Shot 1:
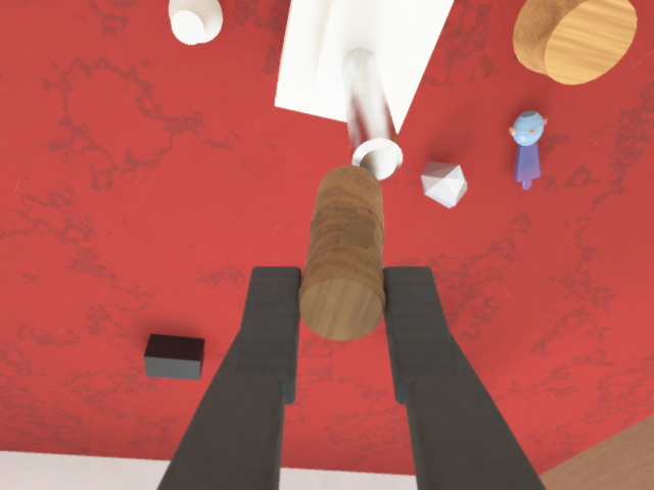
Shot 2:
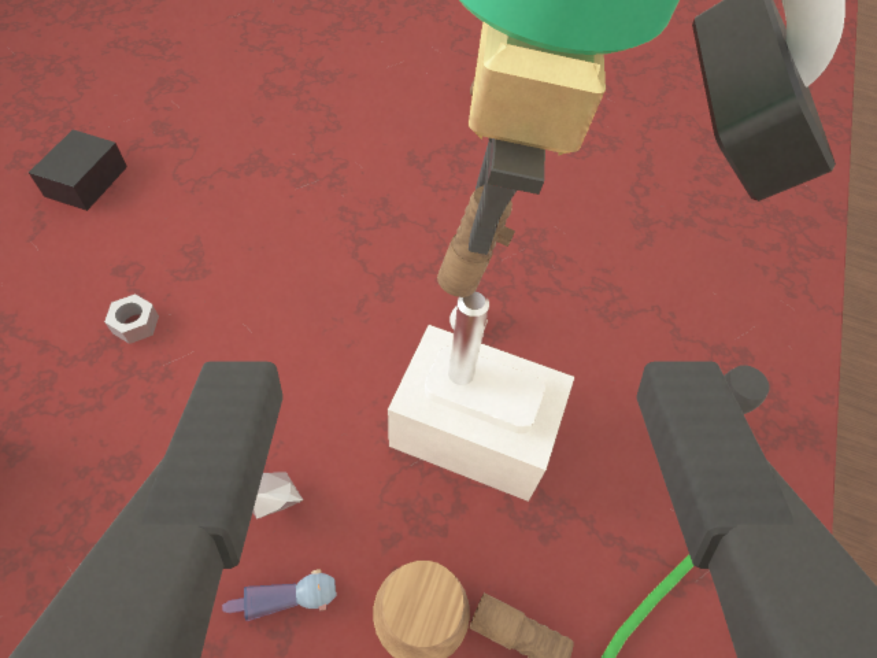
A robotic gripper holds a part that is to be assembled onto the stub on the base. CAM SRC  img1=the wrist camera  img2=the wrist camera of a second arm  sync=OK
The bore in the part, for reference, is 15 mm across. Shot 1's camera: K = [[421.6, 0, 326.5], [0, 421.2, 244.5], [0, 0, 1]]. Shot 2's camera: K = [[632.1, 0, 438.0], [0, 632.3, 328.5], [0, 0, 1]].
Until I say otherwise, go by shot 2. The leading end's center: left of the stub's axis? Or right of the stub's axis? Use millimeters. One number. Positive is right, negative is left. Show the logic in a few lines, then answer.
Leading end at [457, 281], stub at [473, 300]
Gap along the axis ≈ 2.1 mm
Pushed straight on, it lands at [456, 284]
Its miss has a component of 19.6 px left
Scale that way ≈ 2.25 px/mm
Offset = 19.6 / 2.25 = 8.7 mm
Answer: -8.7
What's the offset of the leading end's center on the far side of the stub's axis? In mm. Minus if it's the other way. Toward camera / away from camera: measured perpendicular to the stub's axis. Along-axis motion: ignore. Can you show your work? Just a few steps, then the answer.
Shot 2: leading end at [457, 281], stub at [473, 300]
Shot 1: leading end at [349, 194], stub at [378, 164]
Let g be the gap along the axis, d the offset away from shot 2's camera, and s the offset to the right in shot 2
s ≈ -8.7 mm
In shot 2 it looks 7.0 mm out along the axis: 0.59 g + 0.81 d + 0.02 s = 7.0
In shot 1 it looks 6.4 mm out along the axis: 0.58 g - 0.22 d - 0.79 s = 6.4
Solving: g = 2.0 mm, d = 7.4 mm
Answer: 7.4
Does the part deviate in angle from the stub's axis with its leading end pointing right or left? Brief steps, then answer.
Leading end at [457, 281]
10 mm back along its center line: [463, 266]
If it were straight, that would be at [458, 267]
The difference has a component of 4.5 px right
At about 2.31 px/mm, that's 4.5 / 2.31 = 1.9 mm
Its back end leans asin(1.9 / 10) = 11° that way, so its leading end points left
Answer: left
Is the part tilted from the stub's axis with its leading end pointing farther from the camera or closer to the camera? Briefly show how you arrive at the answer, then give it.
Leading end at [457, 281]
10 mm back along its center line: [463, 266]
If it were straight, that would be at [458, 267]
The difference has a component of 2.0 px farther from the camera
At about 1.81 px/mm, that's 2.0 / 1.81 = 1.1 mm
Its back end leans asin(1.1 / 10) = 6° that way, so its leading end points closer to the camera
Answer: closer
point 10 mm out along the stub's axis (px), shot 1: [382, 187]
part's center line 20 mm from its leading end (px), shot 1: [347, 231]
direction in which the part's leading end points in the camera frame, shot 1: [0.08, -0.55, 0.83]
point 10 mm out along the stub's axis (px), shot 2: [476, 287]
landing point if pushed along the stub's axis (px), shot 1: [349, 190]
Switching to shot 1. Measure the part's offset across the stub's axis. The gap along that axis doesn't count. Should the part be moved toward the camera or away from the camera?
toward the camera
